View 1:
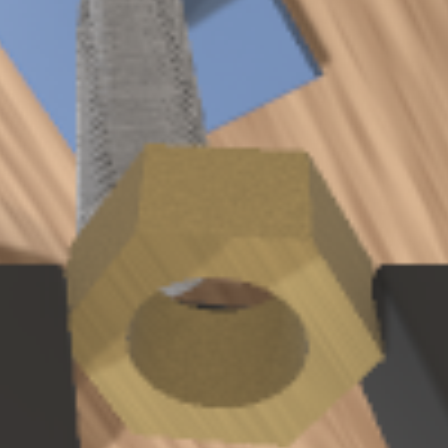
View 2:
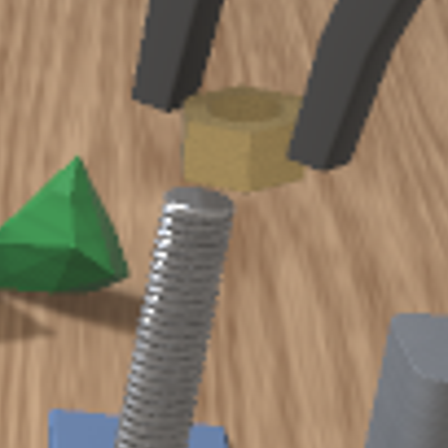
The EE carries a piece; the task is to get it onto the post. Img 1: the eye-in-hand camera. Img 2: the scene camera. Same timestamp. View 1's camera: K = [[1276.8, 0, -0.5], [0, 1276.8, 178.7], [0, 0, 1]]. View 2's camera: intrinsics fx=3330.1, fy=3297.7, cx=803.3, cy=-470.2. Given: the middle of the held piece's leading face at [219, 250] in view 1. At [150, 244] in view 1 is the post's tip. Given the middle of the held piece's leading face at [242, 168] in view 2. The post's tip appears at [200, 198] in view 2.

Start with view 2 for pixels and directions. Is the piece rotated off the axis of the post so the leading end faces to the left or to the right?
right

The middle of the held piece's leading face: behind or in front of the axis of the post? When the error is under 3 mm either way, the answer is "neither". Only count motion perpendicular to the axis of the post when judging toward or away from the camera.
neither

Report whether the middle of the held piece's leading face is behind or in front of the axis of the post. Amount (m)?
behind, 0.0011 m

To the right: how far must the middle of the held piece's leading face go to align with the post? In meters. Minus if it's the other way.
-0.0057

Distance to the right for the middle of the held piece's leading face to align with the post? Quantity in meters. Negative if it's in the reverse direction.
-0.0057

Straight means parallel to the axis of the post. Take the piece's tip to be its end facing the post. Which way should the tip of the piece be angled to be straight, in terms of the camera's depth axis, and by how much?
Toward the camera, 3°

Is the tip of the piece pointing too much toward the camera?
No
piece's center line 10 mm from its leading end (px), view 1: [216, 343]
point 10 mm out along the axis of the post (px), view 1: [156, 319]
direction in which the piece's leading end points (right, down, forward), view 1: [0.16, -0.59, 0.79]
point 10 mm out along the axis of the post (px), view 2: [212, 139]
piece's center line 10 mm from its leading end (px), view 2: [245, 109]
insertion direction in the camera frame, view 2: [-0.21, 0.97, 0.10]
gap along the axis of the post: 0.0058 m
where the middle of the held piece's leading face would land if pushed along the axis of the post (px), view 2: [235, 202]
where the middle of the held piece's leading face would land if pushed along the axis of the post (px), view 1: [212, 209]
